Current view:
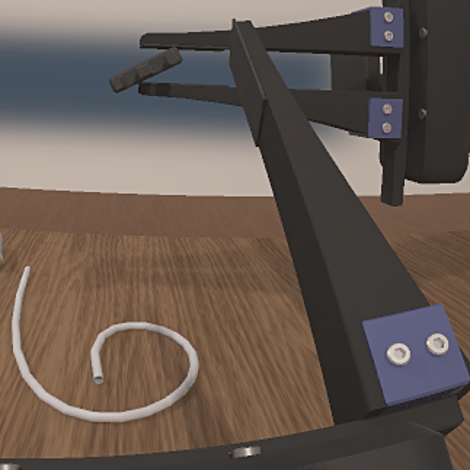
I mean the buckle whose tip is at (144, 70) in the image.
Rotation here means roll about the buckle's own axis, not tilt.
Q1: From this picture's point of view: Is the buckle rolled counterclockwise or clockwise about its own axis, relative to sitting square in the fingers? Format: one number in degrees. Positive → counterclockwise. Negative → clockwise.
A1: 27
